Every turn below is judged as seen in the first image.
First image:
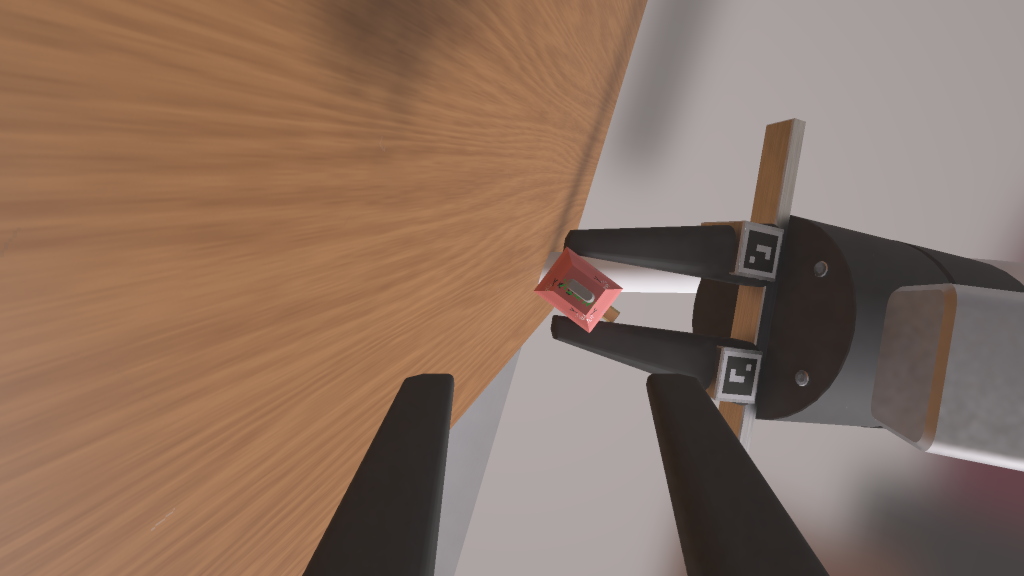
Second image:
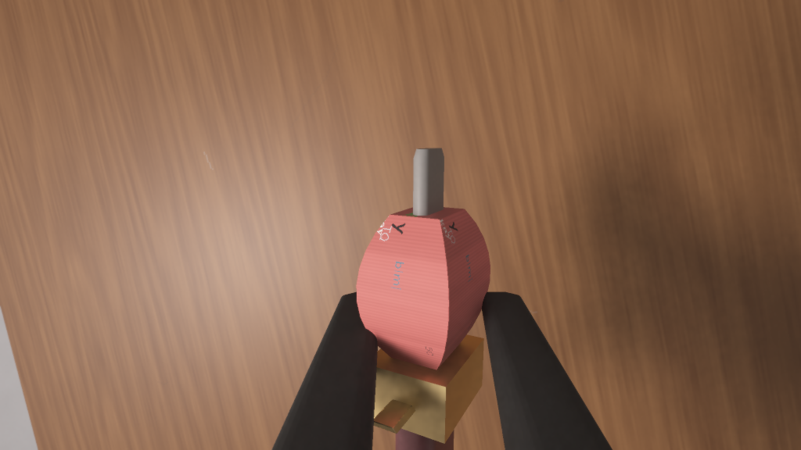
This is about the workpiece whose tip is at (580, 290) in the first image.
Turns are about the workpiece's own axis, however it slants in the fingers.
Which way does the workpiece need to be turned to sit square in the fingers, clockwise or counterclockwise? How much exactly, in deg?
28° counterclockwise
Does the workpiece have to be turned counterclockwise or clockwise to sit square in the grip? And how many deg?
28° counterclockwise
